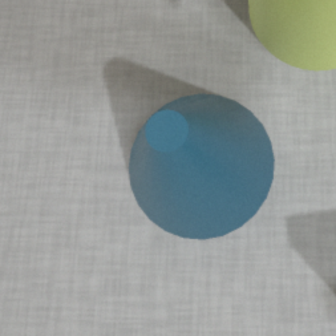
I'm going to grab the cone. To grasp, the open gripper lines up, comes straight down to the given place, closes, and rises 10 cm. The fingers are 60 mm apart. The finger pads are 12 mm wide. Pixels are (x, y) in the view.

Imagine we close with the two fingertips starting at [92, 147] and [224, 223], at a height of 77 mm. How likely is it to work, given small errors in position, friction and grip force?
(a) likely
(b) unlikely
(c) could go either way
b
